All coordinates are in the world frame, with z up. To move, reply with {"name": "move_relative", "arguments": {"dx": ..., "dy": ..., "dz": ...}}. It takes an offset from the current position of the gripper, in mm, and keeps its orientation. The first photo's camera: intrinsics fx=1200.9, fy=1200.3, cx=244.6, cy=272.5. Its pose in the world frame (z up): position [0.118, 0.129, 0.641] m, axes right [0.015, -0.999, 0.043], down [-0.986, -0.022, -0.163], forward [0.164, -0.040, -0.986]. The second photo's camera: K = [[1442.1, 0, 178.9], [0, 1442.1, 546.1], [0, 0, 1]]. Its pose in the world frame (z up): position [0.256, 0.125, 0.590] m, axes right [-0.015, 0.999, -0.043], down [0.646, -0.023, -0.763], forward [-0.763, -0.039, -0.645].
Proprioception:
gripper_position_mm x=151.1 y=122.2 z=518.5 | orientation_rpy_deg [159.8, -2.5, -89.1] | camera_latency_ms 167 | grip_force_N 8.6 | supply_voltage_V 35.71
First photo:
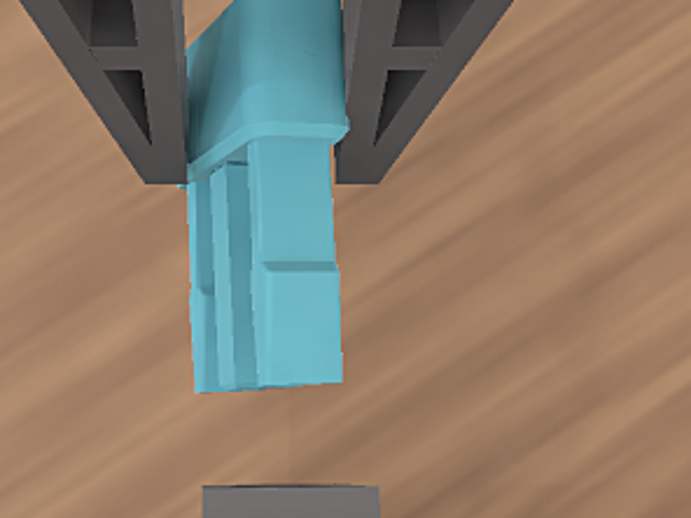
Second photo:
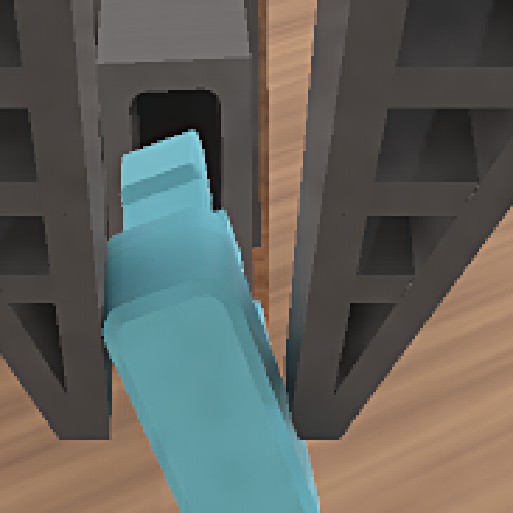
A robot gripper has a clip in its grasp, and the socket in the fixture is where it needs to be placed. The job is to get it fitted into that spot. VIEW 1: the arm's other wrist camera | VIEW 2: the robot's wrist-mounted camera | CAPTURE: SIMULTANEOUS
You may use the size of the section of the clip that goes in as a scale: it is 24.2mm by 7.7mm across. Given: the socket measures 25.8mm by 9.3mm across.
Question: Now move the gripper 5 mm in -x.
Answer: {"name": "move_relative", "arguments": {"dx": -5.0, "dy": 0.0, "dz": 0.0}}
